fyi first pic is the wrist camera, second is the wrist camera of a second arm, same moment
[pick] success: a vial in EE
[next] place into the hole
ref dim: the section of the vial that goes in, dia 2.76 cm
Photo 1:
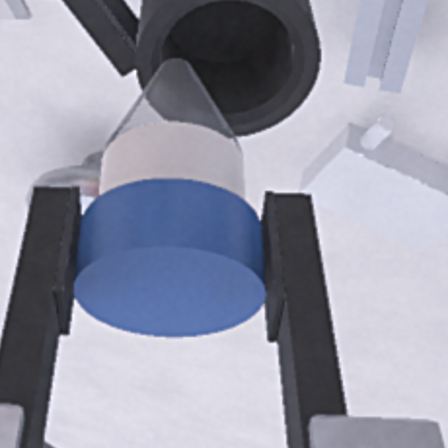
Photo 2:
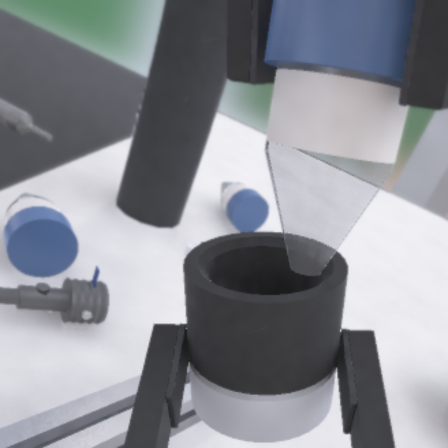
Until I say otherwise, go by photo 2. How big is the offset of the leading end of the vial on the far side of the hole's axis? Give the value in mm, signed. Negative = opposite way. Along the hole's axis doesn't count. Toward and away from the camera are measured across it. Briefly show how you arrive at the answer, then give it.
Photo 2: leading end at (305, 271), hole at (265, 262)
Photo 1: leading end at (175, 70), hole at (227, 65)
Let g be the gap along the axis, d the offset away from photo 2's camera, and s the offset to the right in photo 2
s ≈ 9.5 mm
In photo 2 it looks -1.7 mm out along the axis: 0.91 g + 0.42 d - 0.02 s = -1.7
In photo 1 it looks 0.0 mm out along the axis: 0.54 g + 0.74 d + 0.4 s = 0.0
Solving: g = 1.1 mm, d = -5.9 mm
Final answer: -5.9
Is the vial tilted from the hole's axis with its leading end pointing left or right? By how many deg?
Left, 7°
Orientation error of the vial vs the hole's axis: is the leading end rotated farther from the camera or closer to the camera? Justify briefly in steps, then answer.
If it were straight, the vial would be seen about 64° from end-on
It's seen about 74° from end-on
Its rear end leans 74 - 64 = 10° farther from the camera, so its leading end points closer to the camera
Final answer: Closer
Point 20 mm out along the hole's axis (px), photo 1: (231, 120)
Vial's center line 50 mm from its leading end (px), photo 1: (169, 272)
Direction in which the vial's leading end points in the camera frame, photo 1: [0.04, -0.80, 0.59]
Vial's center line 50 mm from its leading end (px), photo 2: (354, 27)
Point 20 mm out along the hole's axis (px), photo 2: (268, 180)
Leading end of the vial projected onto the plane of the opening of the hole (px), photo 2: (305, 275)
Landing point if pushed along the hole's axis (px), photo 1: (175, 67)
